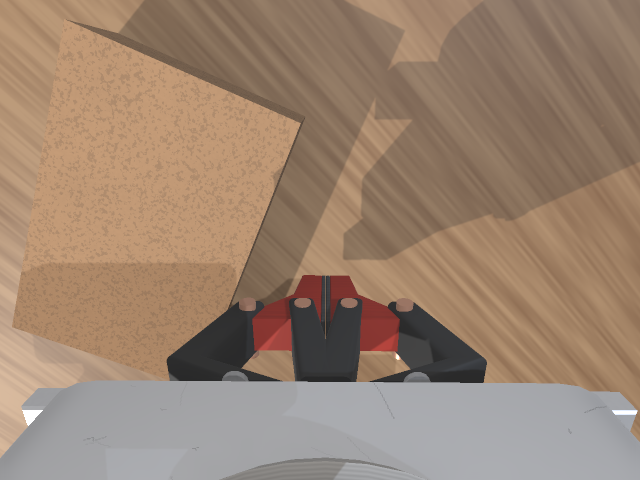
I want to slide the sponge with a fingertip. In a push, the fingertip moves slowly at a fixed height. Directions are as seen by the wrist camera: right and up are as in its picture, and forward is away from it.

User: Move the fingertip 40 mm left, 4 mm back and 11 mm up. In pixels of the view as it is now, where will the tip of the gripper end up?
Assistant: (201, 256)

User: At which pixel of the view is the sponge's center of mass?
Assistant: (159, 221)

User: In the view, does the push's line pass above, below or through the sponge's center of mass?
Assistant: Below it

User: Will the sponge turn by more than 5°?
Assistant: Yes
